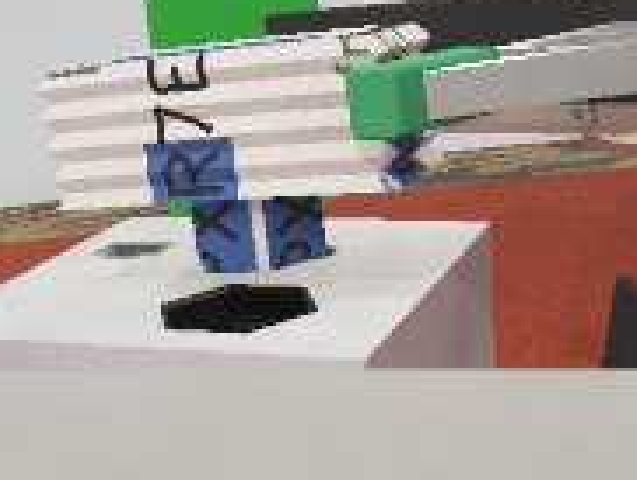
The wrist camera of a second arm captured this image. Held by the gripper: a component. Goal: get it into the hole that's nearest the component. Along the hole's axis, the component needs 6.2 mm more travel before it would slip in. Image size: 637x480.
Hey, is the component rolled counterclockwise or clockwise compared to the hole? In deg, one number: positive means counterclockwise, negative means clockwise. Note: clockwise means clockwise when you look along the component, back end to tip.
0
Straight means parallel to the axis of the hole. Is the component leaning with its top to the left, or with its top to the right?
Top to the left
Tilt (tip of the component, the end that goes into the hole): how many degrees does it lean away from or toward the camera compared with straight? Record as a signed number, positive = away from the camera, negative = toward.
-3°
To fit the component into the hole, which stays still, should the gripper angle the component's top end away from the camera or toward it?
Angle the top end 3 degrees toward the camera.
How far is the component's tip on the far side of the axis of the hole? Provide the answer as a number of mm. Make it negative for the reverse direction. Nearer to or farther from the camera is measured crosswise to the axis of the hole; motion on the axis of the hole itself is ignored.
4
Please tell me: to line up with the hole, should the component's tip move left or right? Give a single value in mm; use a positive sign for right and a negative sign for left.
-4
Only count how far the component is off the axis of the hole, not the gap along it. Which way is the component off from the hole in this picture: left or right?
right
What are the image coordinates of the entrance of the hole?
(237, 307)
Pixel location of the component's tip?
(261, 257)
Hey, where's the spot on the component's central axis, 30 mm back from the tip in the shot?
(233, 57)
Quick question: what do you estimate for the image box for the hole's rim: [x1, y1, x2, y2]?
[166, 286, 311, 331]
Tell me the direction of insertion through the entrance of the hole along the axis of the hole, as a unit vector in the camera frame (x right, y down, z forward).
[0.13, 0.93, 0.36]
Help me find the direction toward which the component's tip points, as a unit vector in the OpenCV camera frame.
[0.16, 0.94, 0.31]
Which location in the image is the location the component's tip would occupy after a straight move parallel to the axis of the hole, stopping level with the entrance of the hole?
(265, 297)
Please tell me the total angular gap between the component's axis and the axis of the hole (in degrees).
3°
